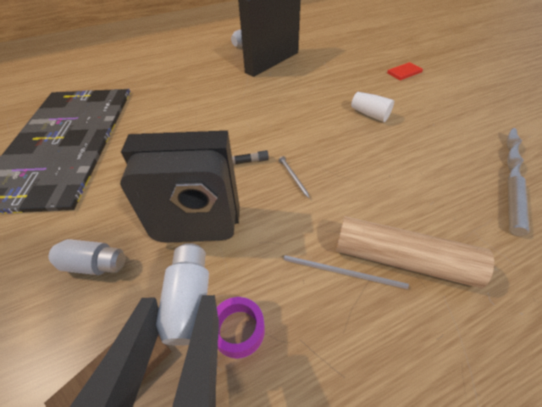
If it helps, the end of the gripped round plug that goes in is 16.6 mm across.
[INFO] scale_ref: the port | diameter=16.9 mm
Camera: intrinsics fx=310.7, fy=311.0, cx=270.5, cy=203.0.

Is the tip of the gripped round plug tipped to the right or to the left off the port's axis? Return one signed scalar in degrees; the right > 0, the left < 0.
-1
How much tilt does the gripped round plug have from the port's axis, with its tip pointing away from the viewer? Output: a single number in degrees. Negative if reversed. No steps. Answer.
-4
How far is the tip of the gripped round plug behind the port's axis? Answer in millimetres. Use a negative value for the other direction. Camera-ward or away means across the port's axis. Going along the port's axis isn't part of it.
1
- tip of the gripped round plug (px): [190, 248]
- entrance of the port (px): [193, 199]
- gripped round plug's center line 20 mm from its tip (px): [186, 283]
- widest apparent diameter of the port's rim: 28 px
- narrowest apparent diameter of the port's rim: 18 px
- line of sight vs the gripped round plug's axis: 62°
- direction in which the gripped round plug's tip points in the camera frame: [-0.04, -0.80, 0.59]
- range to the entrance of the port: 19.6 cm
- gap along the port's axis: 34 mm
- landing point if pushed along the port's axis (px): [198, 201]
